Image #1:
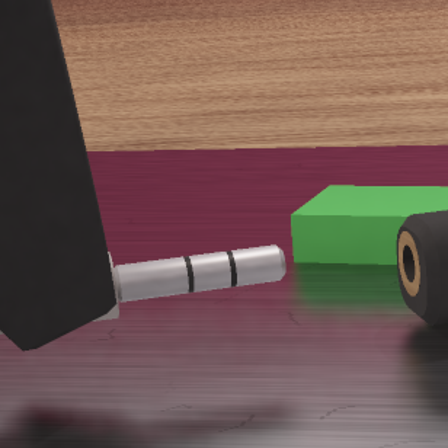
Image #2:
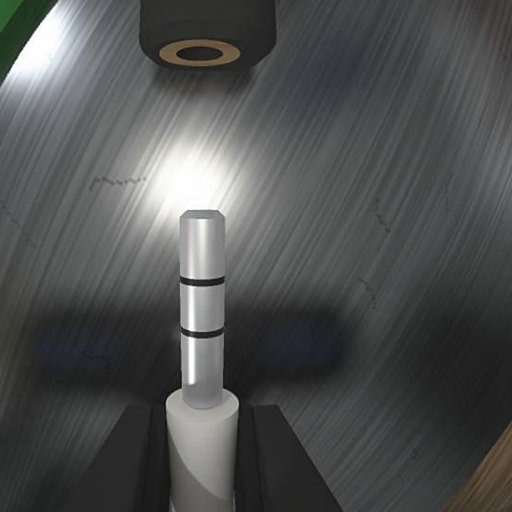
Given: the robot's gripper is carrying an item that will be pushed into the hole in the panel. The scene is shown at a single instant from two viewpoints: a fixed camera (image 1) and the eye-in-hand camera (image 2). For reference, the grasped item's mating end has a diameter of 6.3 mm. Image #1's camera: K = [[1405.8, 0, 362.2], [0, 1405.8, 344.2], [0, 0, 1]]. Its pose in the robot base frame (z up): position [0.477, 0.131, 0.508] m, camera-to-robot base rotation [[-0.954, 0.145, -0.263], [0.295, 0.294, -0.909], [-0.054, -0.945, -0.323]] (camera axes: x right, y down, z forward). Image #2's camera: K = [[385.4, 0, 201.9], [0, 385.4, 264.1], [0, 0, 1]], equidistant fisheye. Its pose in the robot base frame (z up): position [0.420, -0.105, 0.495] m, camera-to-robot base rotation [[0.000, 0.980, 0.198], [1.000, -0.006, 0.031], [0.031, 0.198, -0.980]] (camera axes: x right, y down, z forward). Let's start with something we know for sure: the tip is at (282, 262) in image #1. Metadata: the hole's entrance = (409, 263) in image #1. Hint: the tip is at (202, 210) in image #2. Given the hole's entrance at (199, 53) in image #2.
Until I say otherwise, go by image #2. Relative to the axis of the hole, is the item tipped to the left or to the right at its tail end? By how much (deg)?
0.0°

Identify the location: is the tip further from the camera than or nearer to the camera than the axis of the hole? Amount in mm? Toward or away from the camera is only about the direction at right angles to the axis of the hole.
3.5 mm nearer

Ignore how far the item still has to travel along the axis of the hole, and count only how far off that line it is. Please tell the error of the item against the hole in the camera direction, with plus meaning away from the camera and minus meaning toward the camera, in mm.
-3.5 mm
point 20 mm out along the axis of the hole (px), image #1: (303, 278)
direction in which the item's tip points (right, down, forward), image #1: [0.95, -0.14, 0.26]
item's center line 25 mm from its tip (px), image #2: (202, 375)
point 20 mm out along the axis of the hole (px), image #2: (199, 184)
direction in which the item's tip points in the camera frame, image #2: [0.00, -0.98, -0.20]
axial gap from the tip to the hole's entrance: 23.6 mm
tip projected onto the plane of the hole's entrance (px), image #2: (202, 45)
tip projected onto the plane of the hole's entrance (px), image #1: (408, 245)
